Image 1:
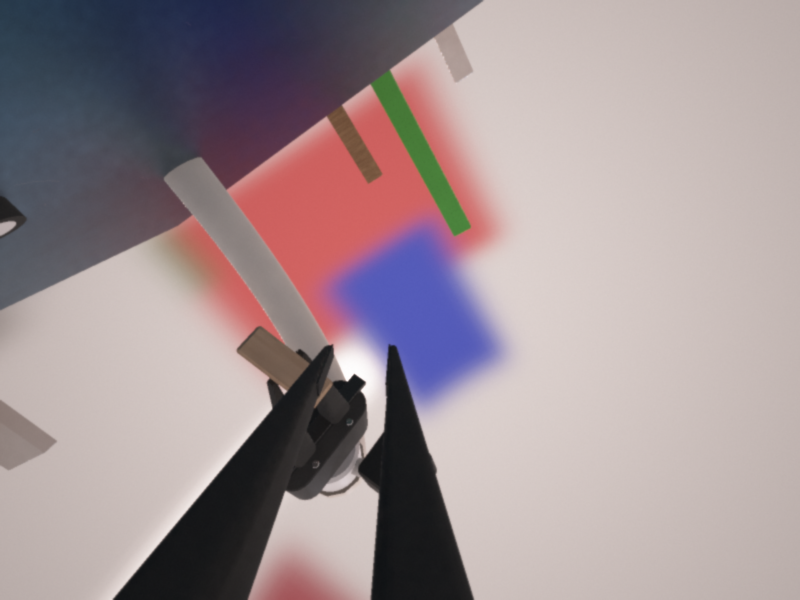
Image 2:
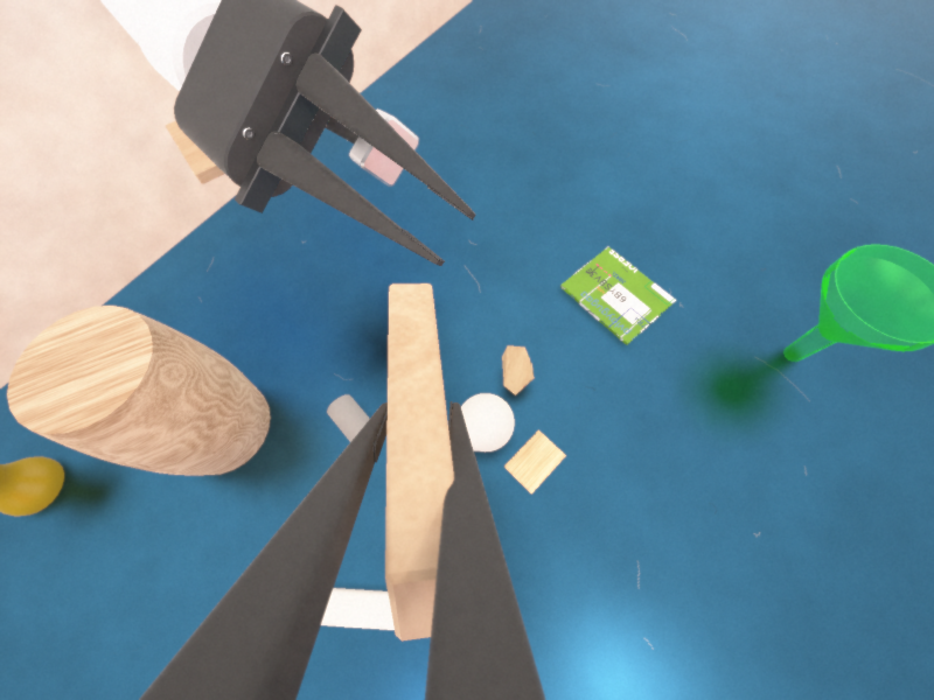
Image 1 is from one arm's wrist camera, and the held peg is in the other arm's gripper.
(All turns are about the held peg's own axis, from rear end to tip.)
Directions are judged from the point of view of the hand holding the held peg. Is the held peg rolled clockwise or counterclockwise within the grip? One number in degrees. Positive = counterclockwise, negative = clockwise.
-4.2
